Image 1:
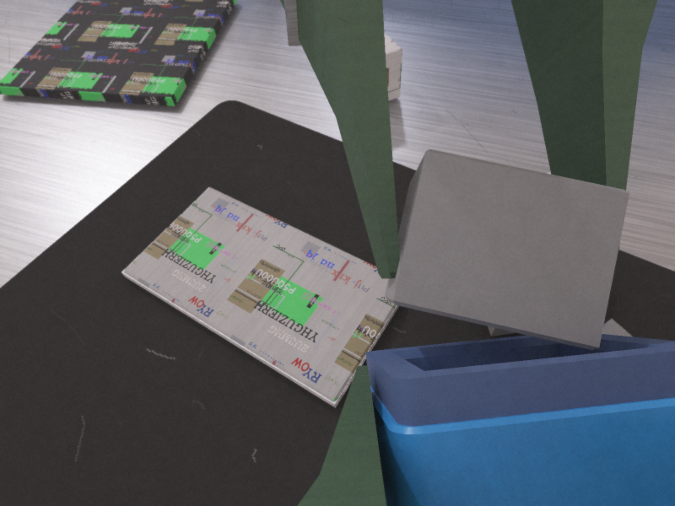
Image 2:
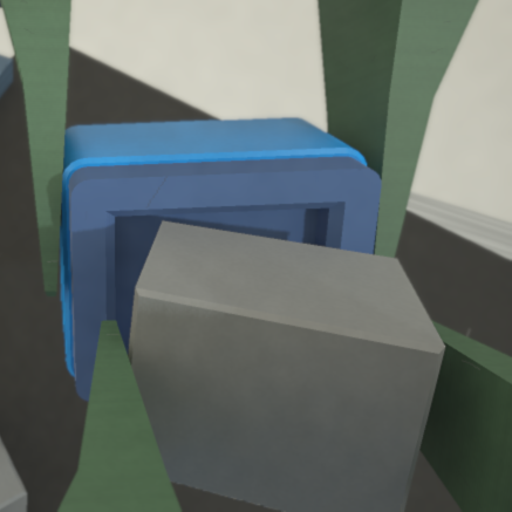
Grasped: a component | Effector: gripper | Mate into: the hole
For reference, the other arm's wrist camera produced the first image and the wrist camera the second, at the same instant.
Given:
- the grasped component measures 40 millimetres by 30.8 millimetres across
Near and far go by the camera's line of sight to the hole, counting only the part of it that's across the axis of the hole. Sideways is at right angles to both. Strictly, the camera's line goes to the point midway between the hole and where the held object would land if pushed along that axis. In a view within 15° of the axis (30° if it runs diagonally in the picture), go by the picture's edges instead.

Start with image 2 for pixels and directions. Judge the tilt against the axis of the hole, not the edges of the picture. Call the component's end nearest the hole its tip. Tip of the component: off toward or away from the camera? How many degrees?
Away, 13°

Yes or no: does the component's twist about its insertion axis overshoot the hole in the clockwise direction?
Yes

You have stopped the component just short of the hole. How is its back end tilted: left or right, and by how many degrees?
Left, 14°

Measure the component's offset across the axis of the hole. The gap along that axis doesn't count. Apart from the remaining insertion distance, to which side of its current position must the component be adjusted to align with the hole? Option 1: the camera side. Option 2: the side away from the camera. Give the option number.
1

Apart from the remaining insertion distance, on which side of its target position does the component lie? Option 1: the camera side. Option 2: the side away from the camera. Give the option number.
2

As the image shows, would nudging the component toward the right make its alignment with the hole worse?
Yes

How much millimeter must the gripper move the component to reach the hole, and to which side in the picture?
4.4 mm to the left

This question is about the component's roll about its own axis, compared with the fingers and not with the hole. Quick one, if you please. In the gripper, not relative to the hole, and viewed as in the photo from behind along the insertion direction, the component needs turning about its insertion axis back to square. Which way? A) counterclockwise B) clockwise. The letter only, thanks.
A
